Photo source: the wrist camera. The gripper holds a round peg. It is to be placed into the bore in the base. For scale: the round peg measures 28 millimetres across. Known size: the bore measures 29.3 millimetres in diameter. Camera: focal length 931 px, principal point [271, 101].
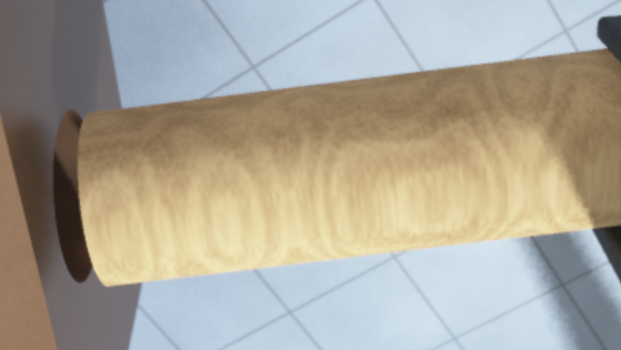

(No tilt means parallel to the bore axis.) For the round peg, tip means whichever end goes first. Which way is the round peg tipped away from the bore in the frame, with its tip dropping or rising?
dropping

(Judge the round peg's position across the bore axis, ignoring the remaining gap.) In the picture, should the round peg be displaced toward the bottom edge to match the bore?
No

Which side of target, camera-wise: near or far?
Near.

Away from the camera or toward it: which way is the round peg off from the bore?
toward
